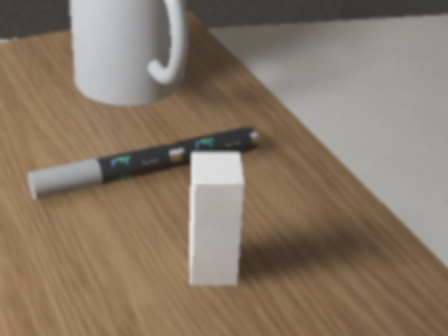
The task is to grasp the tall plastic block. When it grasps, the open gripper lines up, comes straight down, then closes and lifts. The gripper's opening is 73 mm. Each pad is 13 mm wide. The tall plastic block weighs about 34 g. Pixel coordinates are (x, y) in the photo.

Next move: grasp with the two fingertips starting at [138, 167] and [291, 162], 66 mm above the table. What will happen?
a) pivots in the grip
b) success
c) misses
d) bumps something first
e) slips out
c
